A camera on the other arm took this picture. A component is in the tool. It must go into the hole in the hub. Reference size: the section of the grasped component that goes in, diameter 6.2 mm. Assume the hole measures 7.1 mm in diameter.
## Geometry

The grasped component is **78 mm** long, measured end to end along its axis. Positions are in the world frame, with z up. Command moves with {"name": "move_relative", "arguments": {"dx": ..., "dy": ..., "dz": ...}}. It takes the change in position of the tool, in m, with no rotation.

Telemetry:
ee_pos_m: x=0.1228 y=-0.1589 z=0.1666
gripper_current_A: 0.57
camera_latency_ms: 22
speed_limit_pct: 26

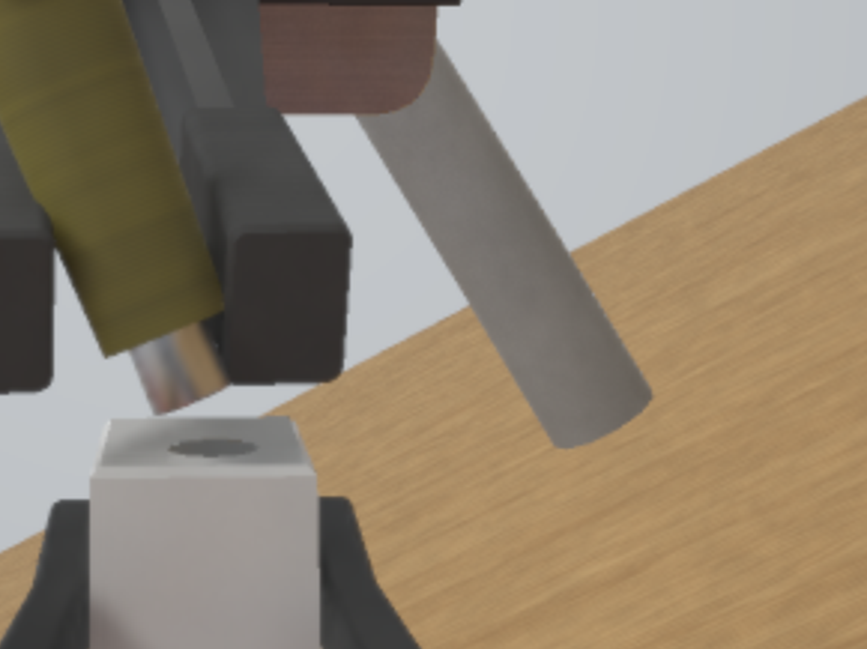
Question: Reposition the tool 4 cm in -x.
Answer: {"name": "move_relative", "arguments": {"dx": -0.0400, "dy": 0.0000, "dz": 0.0000}}
